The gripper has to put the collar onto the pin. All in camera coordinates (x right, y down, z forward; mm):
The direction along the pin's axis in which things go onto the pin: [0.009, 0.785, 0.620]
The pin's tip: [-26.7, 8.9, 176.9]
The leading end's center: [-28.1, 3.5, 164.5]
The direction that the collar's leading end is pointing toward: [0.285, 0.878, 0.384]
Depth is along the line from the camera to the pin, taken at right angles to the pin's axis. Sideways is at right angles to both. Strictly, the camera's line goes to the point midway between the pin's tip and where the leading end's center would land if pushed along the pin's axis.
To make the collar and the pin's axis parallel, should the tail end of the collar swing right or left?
Right

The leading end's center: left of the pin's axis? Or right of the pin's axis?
Left

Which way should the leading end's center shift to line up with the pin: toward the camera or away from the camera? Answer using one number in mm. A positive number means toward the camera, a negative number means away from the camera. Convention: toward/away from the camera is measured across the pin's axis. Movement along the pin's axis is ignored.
-5.9

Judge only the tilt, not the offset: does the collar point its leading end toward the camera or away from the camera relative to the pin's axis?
Toward
